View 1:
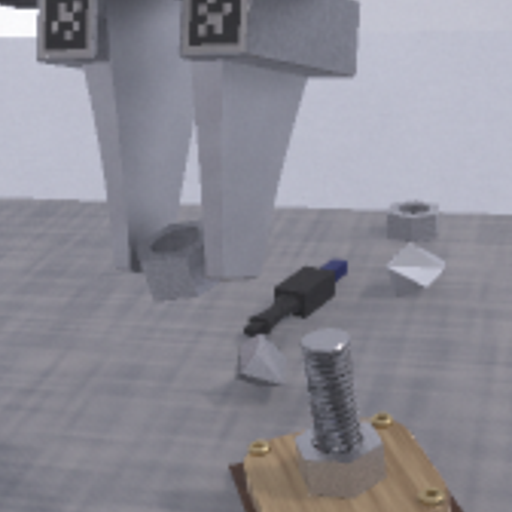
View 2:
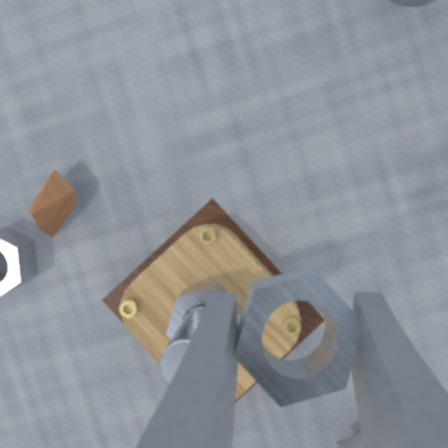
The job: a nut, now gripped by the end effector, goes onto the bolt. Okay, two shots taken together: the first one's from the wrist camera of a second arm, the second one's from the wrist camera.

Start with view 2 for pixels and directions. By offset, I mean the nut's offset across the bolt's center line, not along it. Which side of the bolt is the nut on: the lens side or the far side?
the lens side
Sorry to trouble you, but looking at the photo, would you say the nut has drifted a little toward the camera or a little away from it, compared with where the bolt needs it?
toward
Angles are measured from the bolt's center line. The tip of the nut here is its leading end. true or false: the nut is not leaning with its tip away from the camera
false
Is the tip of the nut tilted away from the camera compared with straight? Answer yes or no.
yes
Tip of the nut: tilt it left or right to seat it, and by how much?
Right by 4°
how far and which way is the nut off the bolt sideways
19.5 mm right
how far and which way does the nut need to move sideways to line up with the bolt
19.5 mm left
